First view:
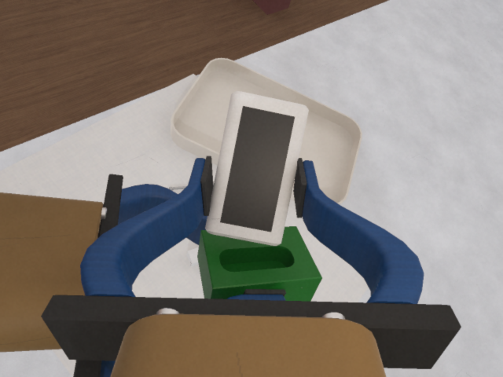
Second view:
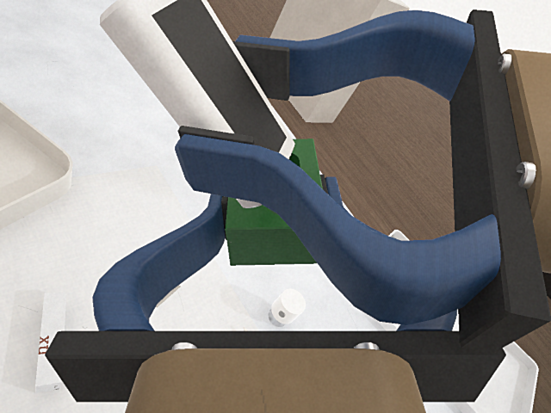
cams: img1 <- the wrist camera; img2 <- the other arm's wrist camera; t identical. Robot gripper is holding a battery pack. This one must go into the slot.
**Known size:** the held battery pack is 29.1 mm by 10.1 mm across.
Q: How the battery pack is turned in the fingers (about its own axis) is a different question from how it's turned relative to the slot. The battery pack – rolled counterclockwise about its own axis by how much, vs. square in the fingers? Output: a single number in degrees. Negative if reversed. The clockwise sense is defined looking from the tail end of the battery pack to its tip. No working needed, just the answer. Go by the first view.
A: 3
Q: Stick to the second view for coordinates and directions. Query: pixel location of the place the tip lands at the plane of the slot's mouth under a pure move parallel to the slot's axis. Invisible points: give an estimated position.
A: [271, 195]
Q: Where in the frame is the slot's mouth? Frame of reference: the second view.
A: [284, 180]
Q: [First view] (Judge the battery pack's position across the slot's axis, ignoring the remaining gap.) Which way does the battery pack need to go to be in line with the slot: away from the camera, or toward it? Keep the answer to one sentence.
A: It needs to go toward the camera.
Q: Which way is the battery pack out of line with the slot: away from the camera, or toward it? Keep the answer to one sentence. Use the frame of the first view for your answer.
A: It is out of line away from the camera.
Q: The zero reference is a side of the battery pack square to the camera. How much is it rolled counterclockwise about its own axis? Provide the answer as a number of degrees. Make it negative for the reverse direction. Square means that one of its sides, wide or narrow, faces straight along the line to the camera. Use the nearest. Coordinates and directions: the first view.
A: 3
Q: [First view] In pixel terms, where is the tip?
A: [242, 237]
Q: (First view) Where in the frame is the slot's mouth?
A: [257, 258]
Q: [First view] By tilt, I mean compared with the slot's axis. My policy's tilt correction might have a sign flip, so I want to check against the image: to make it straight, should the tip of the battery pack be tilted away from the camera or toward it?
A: The tip should be tilted away from the camera.
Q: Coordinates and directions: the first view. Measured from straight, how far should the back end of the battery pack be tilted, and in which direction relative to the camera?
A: 33°, toward the camera
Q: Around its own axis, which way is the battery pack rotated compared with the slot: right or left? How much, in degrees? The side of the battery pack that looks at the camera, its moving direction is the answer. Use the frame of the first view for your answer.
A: left, 19°
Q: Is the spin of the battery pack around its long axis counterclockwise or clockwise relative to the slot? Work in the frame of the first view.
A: clockwise
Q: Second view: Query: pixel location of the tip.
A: [271, 175]
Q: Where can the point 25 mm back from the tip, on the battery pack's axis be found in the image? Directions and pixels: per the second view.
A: [219, 99]
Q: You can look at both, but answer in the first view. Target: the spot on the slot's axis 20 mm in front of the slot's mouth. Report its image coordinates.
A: [269, 220]
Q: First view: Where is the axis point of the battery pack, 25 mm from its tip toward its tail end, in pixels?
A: [255, 172]
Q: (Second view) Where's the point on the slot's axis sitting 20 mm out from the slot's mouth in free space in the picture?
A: [285, 124]
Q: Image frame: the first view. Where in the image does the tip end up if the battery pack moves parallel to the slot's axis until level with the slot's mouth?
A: [239, 251]
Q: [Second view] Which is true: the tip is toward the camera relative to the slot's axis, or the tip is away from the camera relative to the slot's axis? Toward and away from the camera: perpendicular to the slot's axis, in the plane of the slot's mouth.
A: toward
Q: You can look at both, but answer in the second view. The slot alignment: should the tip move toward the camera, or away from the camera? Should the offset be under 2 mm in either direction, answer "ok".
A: away
